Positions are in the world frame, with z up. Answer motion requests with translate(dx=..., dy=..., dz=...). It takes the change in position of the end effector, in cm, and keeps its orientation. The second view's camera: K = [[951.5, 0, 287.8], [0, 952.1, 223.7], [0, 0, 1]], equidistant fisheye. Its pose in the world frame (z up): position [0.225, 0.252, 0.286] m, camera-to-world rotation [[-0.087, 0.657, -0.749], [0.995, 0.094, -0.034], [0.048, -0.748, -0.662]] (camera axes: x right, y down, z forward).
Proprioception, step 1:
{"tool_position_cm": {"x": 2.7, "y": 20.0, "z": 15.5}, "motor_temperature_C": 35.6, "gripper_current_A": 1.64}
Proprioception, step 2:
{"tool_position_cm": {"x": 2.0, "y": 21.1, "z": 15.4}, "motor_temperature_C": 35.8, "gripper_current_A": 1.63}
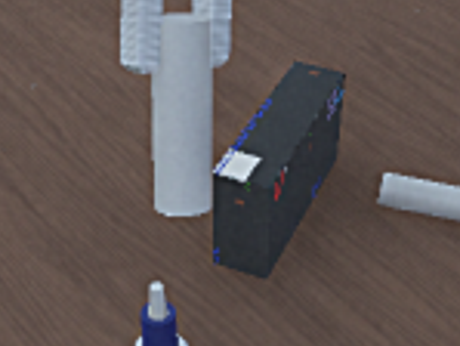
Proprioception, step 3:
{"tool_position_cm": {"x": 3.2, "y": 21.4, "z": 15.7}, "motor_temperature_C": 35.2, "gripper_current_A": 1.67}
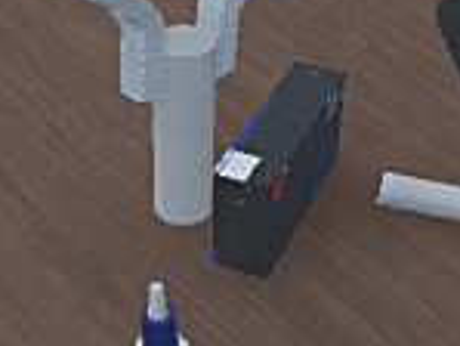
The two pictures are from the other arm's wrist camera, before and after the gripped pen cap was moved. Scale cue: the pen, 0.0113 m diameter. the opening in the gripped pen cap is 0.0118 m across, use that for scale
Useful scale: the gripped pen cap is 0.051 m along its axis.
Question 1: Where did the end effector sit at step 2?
{"x": 2.0, "y": 21.1, "z": 15.4}

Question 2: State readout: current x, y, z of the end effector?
{"x": 3.2, "y": 21.4, "z": 15.7}
